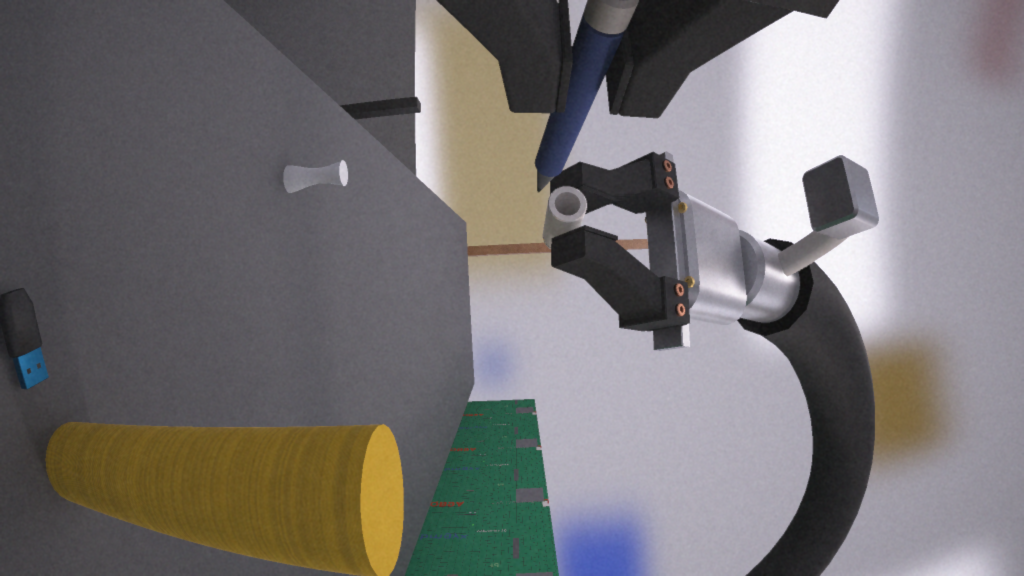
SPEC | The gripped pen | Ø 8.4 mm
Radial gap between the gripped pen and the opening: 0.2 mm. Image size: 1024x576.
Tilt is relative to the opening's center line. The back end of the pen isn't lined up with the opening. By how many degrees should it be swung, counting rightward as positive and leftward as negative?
-6°
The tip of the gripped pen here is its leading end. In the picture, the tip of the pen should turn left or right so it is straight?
right
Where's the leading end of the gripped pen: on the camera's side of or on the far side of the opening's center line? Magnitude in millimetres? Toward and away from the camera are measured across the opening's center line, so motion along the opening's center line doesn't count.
Camera's side, 2.8 mm
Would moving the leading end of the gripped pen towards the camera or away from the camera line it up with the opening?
Away
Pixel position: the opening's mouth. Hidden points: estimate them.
x=567, y=203
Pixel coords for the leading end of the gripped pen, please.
x=538, y=191
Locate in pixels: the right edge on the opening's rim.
x=580, y=206
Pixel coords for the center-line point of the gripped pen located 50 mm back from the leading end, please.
x=572, y=104
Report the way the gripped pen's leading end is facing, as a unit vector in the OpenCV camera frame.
[-0.11, 0.23, 0.97]
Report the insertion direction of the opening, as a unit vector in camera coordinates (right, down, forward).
[0.00, 0.24, 0.97]
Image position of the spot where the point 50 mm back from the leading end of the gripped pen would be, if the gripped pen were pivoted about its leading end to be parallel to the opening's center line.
x=548, y=101
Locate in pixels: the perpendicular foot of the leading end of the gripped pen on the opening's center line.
x=571, y=189
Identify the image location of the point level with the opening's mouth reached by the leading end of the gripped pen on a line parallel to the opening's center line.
x=537, y=205
